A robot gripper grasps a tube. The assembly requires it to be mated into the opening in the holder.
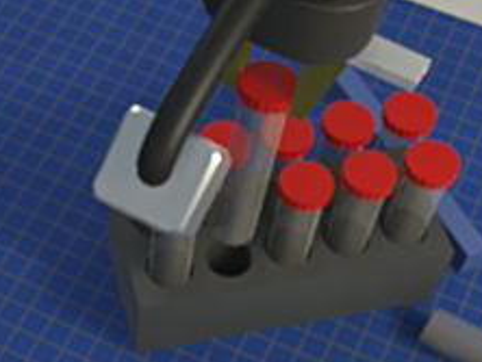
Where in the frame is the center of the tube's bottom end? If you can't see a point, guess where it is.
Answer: [231, 229]

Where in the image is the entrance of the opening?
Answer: [228, 257]

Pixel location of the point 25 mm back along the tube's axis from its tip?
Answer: [239, 199]

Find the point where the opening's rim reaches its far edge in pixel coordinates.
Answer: [232, 238]

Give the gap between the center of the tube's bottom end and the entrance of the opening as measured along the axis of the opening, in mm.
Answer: 27.2 mm

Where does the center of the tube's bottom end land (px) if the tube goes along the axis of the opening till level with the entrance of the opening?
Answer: [226, 258]

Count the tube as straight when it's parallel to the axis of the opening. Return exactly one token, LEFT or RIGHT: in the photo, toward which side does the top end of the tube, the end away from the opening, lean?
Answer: RIGHT

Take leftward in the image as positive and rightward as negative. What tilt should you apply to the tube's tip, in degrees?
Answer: -2°

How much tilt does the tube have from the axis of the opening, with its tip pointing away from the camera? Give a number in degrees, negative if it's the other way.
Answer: -4

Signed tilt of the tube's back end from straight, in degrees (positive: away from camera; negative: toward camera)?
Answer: +4°
